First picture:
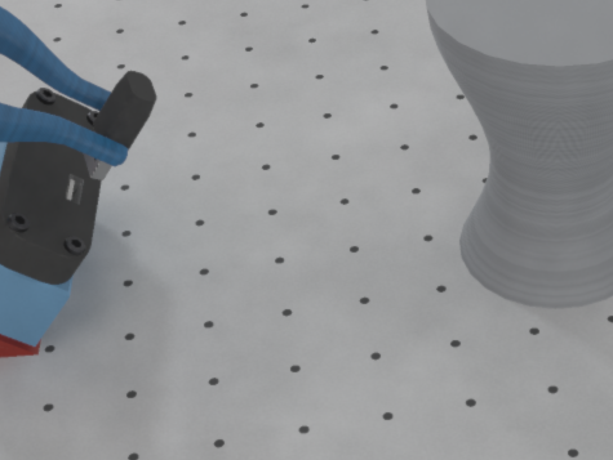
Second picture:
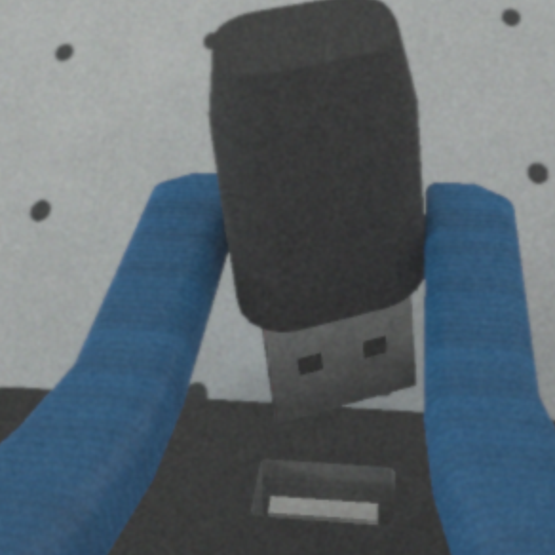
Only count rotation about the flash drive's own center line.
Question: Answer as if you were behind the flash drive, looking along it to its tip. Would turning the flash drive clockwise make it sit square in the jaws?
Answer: yes
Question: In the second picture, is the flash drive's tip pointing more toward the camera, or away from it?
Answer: away
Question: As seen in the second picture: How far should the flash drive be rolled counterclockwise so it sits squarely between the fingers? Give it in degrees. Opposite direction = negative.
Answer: -18
